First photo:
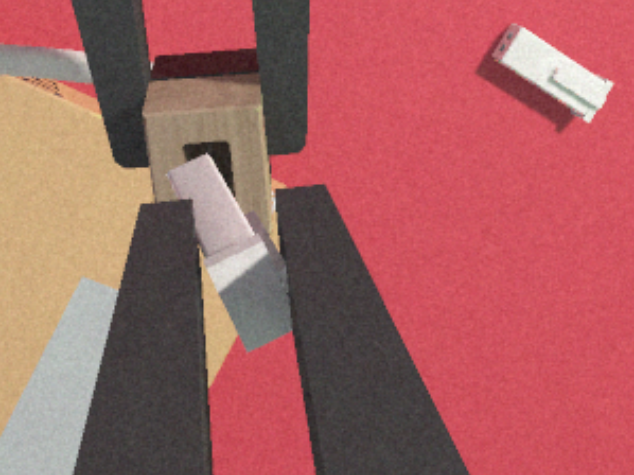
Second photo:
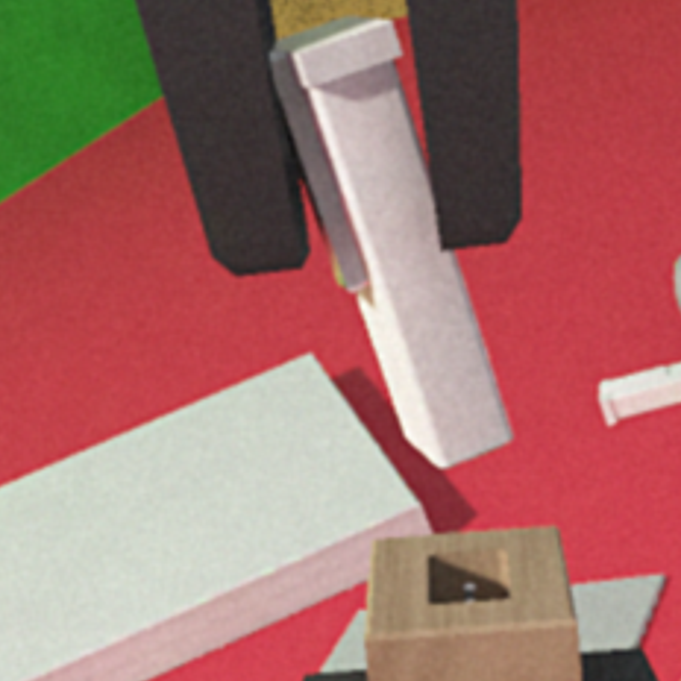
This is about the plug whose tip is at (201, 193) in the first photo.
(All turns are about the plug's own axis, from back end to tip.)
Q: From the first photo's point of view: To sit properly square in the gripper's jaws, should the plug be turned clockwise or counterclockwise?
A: Clockwise
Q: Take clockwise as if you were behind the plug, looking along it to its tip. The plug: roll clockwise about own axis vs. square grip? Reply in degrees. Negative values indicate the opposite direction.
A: -16.8
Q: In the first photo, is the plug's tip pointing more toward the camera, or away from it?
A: Away
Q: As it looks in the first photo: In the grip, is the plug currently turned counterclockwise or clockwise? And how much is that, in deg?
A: Counterclockwise, 16.8°
